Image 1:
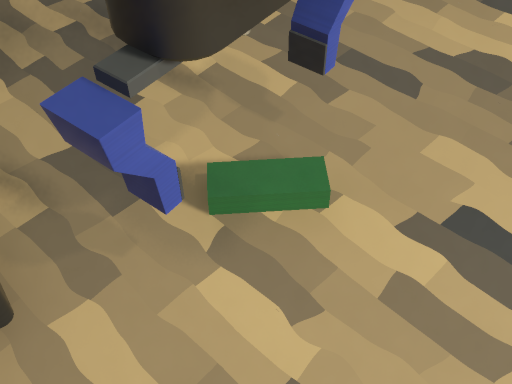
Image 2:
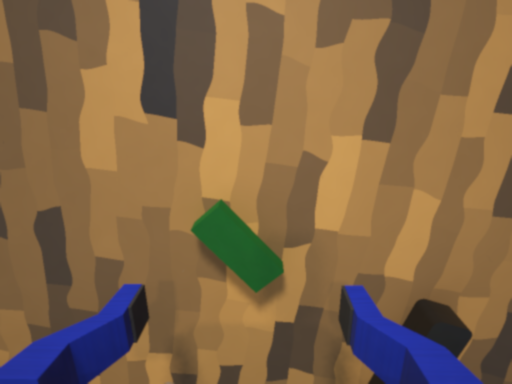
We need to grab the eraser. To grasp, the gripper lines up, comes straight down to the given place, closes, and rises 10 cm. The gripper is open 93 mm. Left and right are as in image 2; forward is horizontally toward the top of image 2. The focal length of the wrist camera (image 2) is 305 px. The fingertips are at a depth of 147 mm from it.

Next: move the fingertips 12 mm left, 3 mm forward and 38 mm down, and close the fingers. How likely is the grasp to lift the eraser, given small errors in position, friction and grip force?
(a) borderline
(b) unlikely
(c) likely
c
